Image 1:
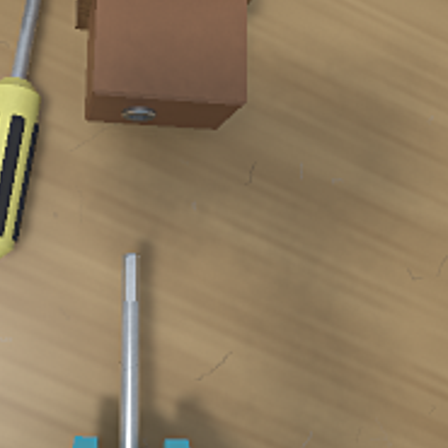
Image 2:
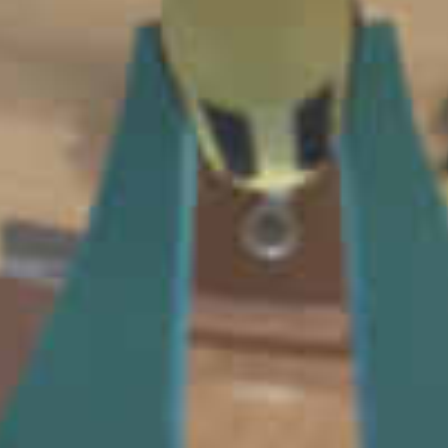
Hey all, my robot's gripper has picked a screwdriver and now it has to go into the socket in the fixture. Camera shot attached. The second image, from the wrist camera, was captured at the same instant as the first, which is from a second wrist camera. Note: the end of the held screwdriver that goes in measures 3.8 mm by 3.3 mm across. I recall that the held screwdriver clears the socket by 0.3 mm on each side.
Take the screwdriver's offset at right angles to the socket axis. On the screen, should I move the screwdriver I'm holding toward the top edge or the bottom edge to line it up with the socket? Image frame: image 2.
top
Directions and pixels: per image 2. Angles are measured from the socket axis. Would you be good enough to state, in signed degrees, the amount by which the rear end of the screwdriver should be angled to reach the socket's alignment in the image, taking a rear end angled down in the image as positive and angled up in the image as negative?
-6°
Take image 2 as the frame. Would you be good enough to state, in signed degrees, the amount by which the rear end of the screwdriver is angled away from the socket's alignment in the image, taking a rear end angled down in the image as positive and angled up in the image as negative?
+6°
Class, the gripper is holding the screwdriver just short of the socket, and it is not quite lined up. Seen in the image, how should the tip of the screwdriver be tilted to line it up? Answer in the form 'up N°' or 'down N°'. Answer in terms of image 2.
down 6°
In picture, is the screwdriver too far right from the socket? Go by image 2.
Yes
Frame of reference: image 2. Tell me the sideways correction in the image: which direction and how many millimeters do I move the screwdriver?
Left, 1.1 mm
